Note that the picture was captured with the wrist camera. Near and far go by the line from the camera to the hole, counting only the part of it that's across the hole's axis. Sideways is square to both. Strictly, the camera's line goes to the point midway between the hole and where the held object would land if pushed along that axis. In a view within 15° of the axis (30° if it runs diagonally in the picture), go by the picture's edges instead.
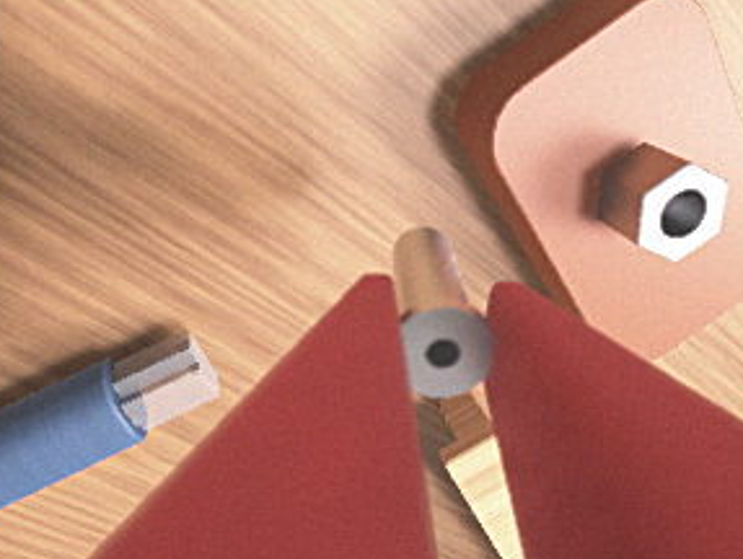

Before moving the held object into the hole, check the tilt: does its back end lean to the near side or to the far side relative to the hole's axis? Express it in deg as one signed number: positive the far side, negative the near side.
-11
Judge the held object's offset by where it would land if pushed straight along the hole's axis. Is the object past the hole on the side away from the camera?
No
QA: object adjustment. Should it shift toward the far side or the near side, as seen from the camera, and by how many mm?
Far side, 36.6 mm
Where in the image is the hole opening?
(683, 214)
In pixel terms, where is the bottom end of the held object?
(421, 254)
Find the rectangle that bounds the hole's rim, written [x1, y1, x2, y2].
[658, 187, 708, 239]
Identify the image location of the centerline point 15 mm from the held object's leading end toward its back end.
(433, 307)
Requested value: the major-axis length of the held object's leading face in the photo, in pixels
60 px
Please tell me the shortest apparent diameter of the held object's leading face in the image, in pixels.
54 px
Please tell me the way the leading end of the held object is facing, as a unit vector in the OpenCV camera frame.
[0.01, -0.41, 0.91]
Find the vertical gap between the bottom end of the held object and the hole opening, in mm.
5.1 mm
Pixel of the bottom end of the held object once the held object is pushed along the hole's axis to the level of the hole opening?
(410, 239)
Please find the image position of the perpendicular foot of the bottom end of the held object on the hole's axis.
(705, 226)
